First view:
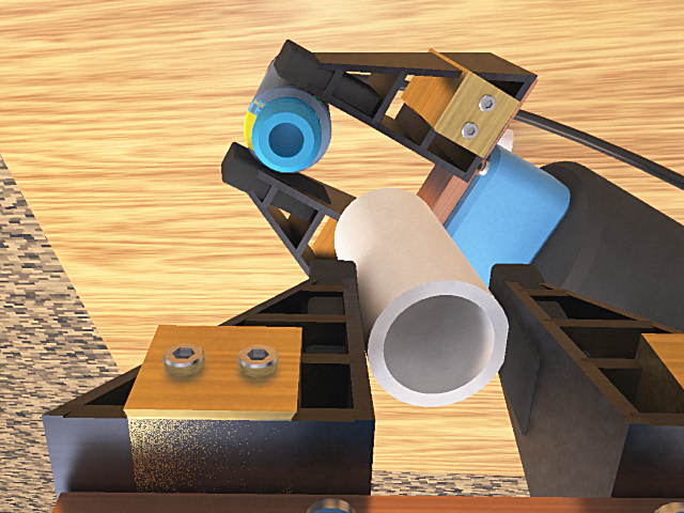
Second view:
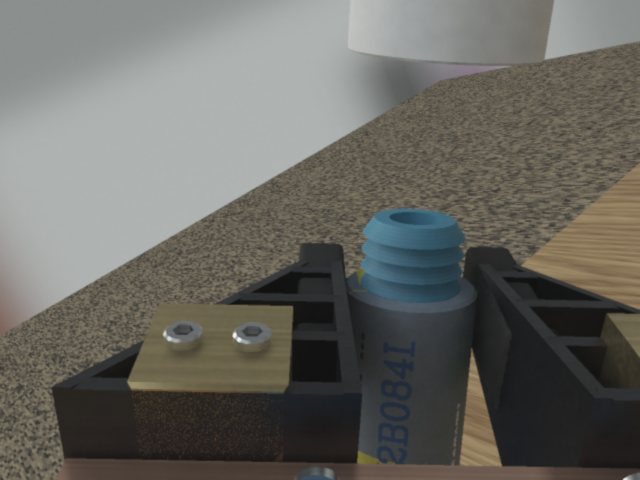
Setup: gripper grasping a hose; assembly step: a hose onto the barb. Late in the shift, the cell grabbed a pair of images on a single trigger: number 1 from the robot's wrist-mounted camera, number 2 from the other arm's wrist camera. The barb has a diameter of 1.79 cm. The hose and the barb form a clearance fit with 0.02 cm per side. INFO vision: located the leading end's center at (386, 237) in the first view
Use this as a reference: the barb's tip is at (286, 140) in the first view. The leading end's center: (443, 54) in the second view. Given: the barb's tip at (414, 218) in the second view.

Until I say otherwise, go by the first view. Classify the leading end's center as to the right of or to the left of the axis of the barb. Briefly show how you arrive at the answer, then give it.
Leading end at (386, 237), barb at (286, 140)
Gap along the axis ≈ 27.7 mm
Pushed straight on, it lands at (375, 201)
Its miss has a component of 89.0 px right
Scale that way ≈ 3.9 px/mm
Offset = 89.0 / 3.9 = 22.8 mm
So: Right
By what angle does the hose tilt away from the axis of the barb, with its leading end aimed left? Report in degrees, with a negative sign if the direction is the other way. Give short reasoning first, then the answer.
Leading end at (386, 237)
30 mm back along its center line: (414, 296)
If it were straight, that would be at (402, 292)
The difference has a component of 13.0 px right
At about 5.39 px/mm, that's 13.0 / 5.39 = 2.4 mm
Its tail end leans asin(2.4 / 30) = 5° that way, so its leading end points left
So: 5
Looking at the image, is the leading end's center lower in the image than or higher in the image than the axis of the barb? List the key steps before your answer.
Leading end at (386, 237), barb at (286, 140)
Gap along the axis ≈ 27.7 mm
Pushed straight on, it lands at (375, 201)
Its miss has a component of 61.5 px toward the bottom of the picture
Scale that way ≈ 3.81 px/mm
Offset = 61.5 / 3.81 = 16.1 mm
So: Lower
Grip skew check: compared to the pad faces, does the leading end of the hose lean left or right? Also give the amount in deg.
6° left
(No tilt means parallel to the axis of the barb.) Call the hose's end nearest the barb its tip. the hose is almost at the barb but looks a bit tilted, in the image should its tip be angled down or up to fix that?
its tip should be angled down.
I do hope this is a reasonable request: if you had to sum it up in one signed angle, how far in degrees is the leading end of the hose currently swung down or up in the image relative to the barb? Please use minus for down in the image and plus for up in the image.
+2°
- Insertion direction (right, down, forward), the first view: [-0.04, -0.37, 0.93]
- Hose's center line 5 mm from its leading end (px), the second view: (448, 10)
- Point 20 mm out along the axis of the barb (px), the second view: (423, 101)
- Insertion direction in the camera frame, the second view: [-0.03, 0.96, 0.28]
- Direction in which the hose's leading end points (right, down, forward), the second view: [-0.05, 0.93, 0.36]
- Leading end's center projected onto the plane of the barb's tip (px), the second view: (426, 270)
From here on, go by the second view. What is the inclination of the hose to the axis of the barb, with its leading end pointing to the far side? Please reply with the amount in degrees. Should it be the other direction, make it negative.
5
